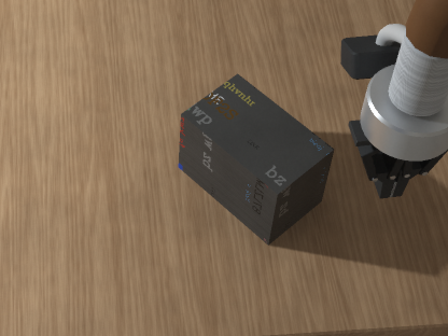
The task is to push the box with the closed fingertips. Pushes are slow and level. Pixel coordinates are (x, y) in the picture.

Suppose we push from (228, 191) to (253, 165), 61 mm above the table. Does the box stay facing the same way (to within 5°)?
No.
